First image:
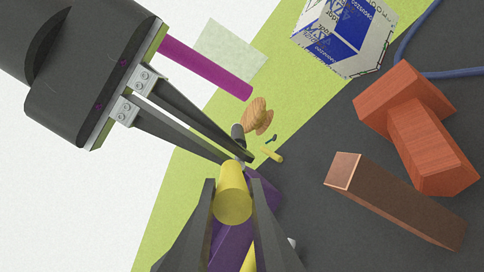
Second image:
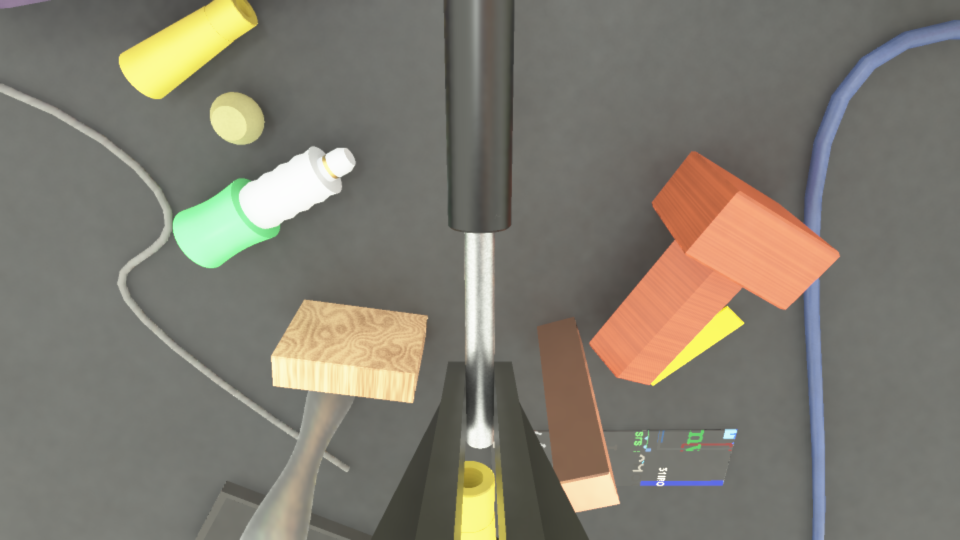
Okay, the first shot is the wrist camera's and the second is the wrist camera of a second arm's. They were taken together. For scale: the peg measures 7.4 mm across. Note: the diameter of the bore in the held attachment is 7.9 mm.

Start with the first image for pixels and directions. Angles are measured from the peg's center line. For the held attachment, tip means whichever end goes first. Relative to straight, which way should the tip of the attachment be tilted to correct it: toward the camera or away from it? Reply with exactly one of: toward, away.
away
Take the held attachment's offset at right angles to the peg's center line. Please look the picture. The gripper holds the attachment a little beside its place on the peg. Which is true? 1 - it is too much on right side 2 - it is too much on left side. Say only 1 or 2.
2
